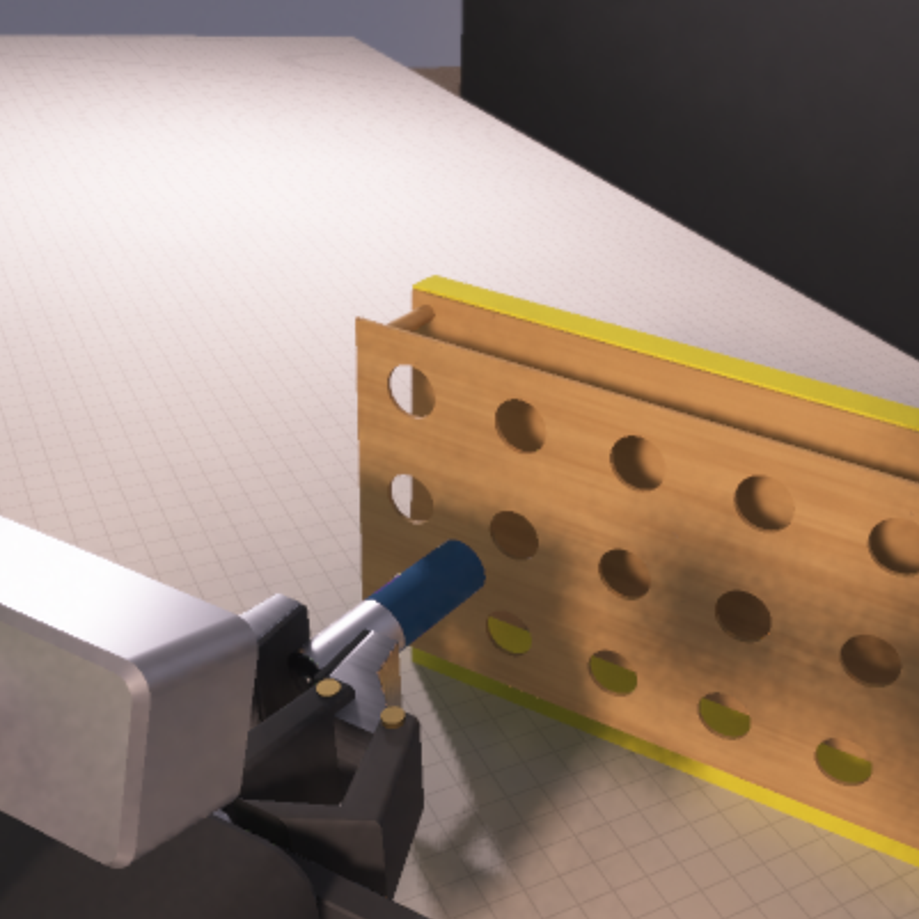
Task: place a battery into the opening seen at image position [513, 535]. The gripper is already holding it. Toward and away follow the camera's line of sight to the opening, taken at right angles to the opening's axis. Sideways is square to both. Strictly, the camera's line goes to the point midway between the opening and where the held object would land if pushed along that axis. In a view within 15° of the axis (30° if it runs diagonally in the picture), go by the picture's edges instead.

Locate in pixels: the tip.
(463, 564)

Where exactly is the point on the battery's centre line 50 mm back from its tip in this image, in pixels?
(309, 681)

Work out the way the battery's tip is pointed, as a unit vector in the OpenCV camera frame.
[0.56, -0.46, 0.69]

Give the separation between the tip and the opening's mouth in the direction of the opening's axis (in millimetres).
35.0 mm

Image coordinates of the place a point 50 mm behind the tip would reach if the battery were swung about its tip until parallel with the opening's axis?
(334, 677)

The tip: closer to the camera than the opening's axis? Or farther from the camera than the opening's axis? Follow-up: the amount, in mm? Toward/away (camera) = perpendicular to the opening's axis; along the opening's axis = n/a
Closer, 13.4 mm

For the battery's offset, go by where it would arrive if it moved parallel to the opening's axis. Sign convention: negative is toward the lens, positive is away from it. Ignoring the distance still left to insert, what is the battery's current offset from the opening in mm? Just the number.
-13.4

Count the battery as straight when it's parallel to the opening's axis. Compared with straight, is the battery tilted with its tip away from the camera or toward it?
It's tilted with its tip toward the camera.

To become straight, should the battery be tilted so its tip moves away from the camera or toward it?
It should be tilted so its tip moves away from the camera.
